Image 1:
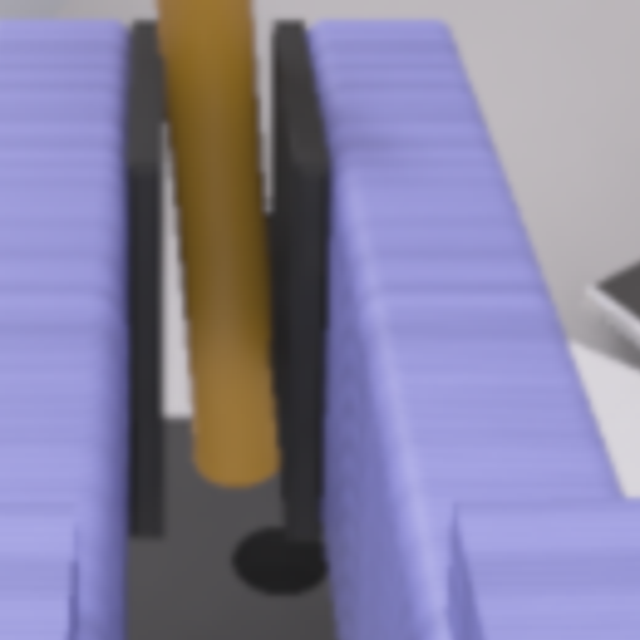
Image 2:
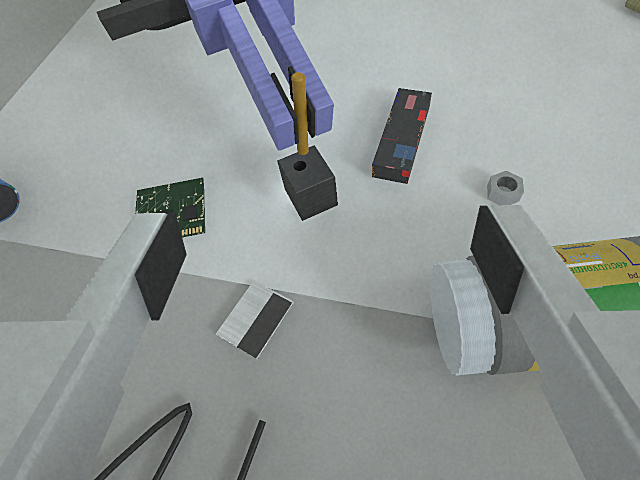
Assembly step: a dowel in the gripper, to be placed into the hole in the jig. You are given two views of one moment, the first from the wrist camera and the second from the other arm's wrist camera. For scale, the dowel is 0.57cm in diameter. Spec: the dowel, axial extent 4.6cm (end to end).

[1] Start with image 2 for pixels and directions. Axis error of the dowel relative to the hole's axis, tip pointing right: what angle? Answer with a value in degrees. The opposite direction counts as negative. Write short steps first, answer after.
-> Tip at [302, 151]
30 mm back along its center line: [300, 105]
If it were straight, that would be at [294, 104]
The difference has a component of 5.7 px right
At about 2.26 px/mm, that's 5.7 / 2.26 = 2.5 mm
Its tail end leans asin(2.5 / 30) = 5° that way, so its tip points left
So: -5
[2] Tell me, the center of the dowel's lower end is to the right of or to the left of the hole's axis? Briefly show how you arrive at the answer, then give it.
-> Tip at [302, 151], hole at [299, 165]
Gap along the axis ≈ 8.9 mm
Pushed straight in, it lands at [305, 163]
Its miss has a component of 5.7 px right
Scale that way ≈ 1.92 px/mm
Offset = 5.7 / 1.92 = 3.0 mm
So: Right
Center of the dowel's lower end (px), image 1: [239, 466]
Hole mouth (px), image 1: [281, 560]
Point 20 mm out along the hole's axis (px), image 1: [291, 336]
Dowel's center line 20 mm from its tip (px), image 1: [220, 216]
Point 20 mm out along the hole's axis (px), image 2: [294, 138]
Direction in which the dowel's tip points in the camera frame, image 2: [0.01, 0.51, 0.86]
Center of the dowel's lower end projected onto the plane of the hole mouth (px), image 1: [236, 561]
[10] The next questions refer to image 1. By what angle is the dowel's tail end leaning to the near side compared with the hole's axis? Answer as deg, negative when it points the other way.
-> -3
